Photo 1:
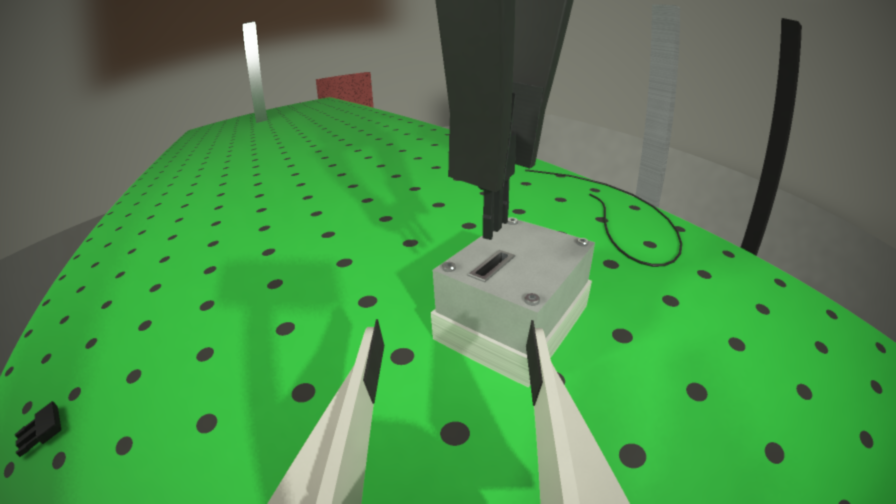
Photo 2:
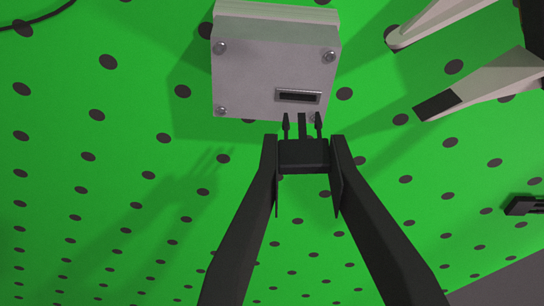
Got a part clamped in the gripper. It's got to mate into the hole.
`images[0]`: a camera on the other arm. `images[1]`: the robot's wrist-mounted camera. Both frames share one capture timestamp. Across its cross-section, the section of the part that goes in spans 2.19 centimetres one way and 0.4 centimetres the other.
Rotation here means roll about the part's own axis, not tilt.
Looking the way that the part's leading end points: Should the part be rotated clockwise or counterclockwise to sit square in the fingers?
Clockwise
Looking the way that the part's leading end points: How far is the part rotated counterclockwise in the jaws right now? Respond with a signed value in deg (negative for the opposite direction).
+4
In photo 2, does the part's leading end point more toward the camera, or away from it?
Away
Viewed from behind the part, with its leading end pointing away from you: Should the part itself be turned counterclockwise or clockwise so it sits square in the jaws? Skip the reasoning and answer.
Clockwise
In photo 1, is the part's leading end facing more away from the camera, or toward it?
Away
